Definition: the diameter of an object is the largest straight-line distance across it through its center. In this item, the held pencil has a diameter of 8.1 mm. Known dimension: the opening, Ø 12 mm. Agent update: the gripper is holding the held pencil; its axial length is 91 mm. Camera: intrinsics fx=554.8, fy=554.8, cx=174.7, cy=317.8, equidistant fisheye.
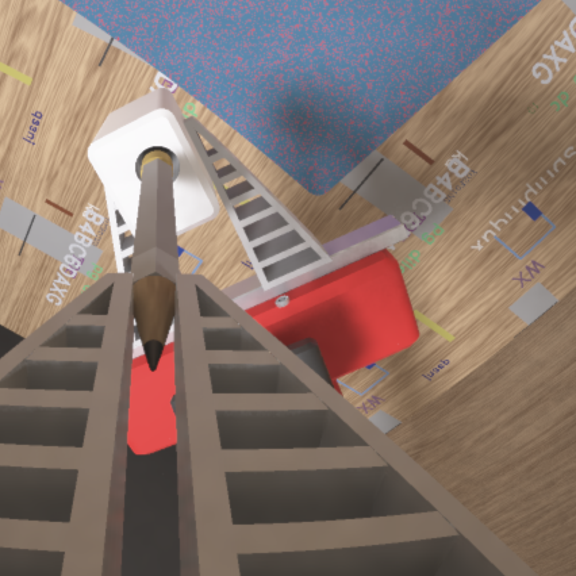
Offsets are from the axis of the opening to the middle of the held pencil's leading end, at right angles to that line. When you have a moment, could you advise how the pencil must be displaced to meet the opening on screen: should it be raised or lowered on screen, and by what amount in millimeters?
Lowered, 1.5 mm
